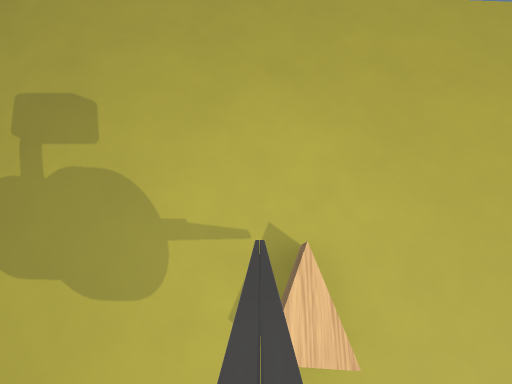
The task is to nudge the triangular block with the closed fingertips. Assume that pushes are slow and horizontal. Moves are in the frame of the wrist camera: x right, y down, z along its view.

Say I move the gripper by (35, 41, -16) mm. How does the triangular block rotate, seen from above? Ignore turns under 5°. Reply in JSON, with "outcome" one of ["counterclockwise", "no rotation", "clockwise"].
{"outcome": "clockwise"}
